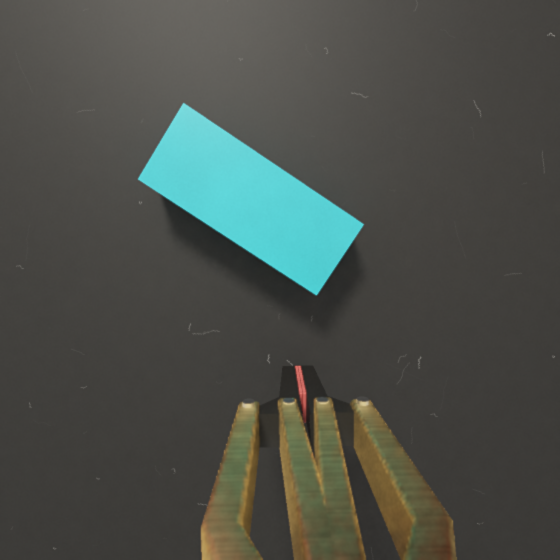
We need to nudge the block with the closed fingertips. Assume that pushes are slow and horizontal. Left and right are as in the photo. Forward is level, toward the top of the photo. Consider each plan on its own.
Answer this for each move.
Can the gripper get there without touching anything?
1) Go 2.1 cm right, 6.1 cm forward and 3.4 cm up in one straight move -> Yes.
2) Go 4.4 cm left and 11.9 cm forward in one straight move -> No.
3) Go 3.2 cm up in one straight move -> Yes.
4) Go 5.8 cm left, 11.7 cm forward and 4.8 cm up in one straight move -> Yes.
